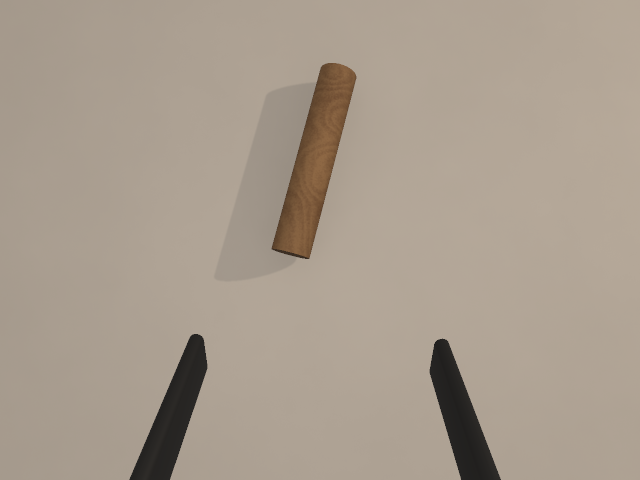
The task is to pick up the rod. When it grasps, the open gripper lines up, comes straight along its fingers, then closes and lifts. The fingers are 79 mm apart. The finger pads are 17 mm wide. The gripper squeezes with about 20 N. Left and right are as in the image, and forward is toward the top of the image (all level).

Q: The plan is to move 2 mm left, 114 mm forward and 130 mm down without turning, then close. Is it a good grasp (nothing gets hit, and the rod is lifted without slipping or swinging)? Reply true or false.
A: true

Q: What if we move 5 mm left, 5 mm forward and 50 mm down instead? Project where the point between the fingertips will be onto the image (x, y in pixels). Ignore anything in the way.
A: (308, 328)

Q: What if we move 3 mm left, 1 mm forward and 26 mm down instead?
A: (311, 342)

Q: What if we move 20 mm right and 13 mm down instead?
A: (371, 349)
